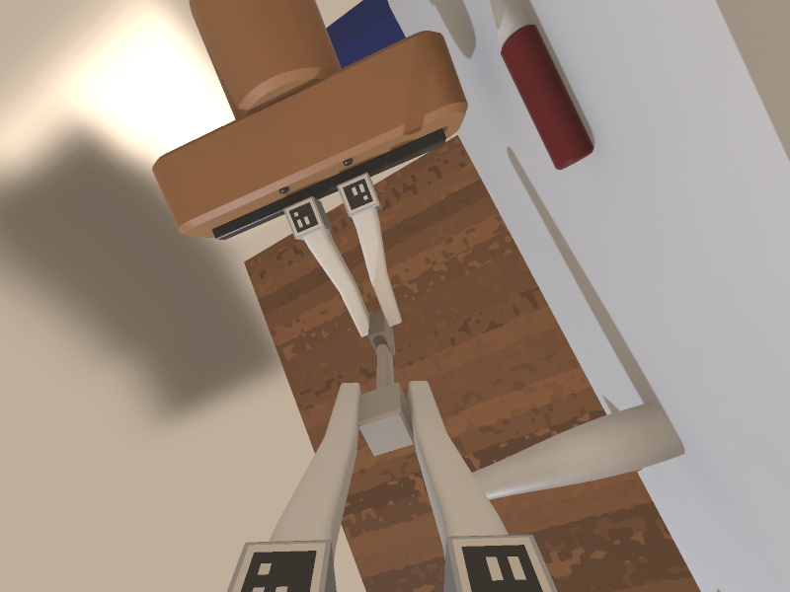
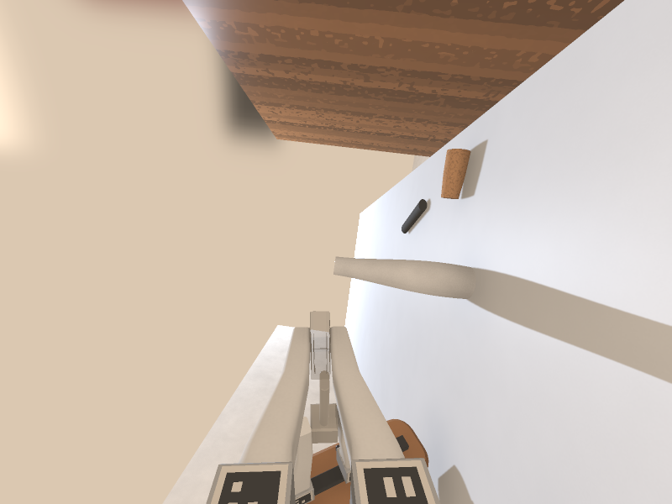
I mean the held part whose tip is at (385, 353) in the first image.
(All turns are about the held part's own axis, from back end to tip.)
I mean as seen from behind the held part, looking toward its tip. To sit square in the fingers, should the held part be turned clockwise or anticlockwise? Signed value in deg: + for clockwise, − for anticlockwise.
+20
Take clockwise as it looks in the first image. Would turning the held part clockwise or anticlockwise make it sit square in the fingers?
clockwise
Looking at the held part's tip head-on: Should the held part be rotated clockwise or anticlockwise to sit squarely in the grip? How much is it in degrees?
anticlockwise, 20 degrees
